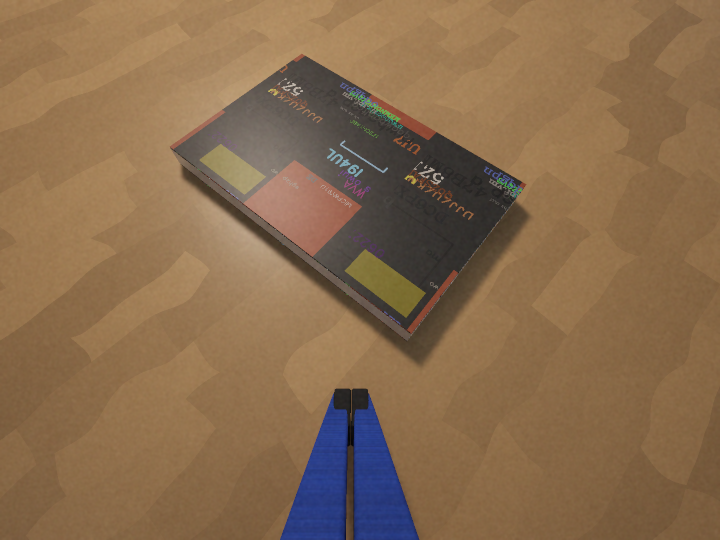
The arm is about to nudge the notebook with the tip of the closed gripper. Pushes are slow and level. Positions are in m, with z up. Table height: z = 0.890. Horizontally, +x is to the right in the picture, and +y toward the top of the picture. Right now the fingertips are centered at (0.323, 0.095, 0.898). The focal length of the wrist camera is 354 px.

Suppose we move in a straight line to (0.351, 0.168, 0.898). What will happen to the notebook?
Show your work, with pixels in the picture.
The push goes from (351, 398) to (416, 226).
In the picture, it goes mostly up.
The center of mass is at (345, 173).
The push's line passes right of the center of mass.
Pushing up, right of the center of mass, turns it counterclockwise.
Answer: It slides, and turns counterclockwise by about 25° (seen from above).

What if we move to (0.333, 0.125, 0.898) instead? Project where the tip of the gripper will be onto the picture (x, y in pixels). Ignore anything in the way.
(376, 318)

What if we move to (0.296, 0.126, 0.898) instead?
(284, 314)
